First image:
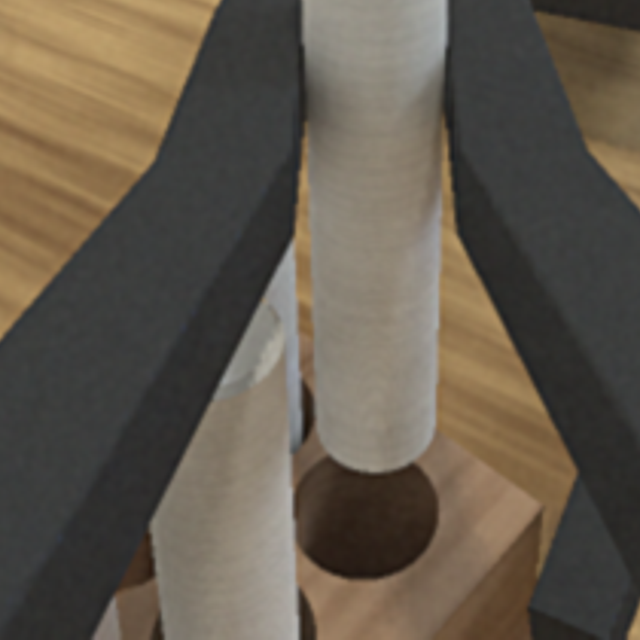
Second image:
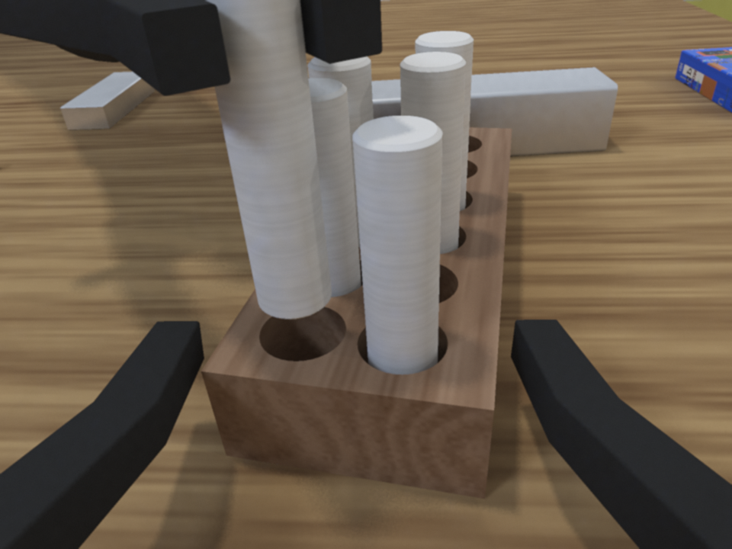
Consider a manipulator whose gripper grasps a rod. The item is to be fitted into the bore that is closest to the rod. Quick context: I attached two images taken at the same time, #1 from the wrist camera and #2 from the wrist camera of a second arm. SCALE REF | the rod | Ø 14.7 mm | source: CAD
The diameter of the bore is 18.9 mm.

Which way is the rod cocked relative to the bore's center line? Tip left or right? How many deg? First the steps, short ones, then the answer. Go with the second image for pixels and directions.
Tip at (295, 298)
50 mm back along its center line: (254, 34)
If it were straight, that would be at (254, 34)
The difference has a component of 0.0 px right
At about 6.67 px/mm, that's 0.0 / 6.67 = 0.0 mm
Its top leans asin(0.0 / 50) = 0° that way
Final answer: 0°
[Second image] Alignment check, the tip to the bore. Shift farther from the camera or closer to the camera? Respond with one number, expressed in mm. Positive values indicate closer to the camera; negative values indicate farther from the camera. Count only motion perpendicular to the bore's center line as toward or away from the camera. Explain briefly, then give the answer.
The second image: tip at (295, 298), bore at (302, 331)
The first image: tip at (375, 425), bore at (364, 509)
Let g be the gap along the axis, d the offset away from the second image's camera, and s the offset to the right in the second image
s ≈ -0.5 mm
In the second image it looks 6.7 mm out along the axis: 0.77 g + 0.63 d = 6.7
In the first image it looks 9.2 mm out along the axis: 0.61 g - 0.75 d + 0.26 s = 9.2
Solving: g = 11.3 mm, d = -3.2 mm
Final answer: -3.2
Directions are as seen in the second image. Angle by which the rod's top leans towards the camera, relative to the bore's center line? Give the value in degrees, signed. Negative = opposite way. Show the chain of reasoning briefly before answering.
Tip at (295, 298)
50 mm back along its center line: (254, 34)
If it were straight, that would be at (254, 34)
The difference has a component of 0.1 px closer to the camera
At about 1.37 px/mm, that's 0.1 / 1.37 = 0.1 mm
Its top leans asin(0.1 / 50) = 0° that way
Final answer: 0
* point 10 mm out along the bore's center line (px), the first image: (364, 453)
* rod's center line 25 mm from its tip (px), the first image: (375, 268)
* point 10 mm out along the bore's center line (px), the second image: (297, 294)
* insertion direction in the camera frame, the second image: [0.05, 0.82, 0.57]
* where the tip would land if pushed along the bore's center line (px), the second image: (302, 341)
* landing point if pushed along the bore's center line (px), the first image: (376, 488)
